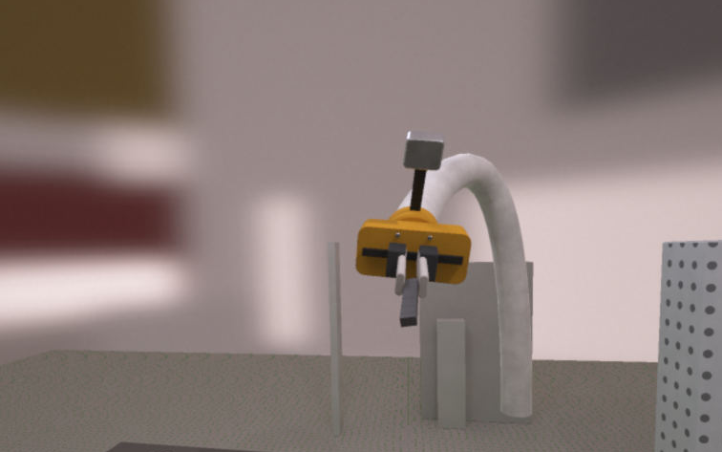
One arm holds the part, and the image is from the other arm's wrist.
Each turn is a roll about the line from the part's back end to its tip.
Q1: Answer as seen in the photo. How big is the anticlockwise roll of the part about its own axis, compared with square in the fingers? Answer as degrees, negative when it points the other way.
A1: +16
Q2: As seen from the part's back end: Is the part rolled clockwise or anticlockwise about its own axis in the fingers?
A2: Clockwise
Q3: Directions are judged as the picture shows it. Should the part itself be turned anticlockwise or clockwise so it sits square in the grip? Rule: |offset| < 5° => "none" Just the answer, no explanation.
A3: Clockwise
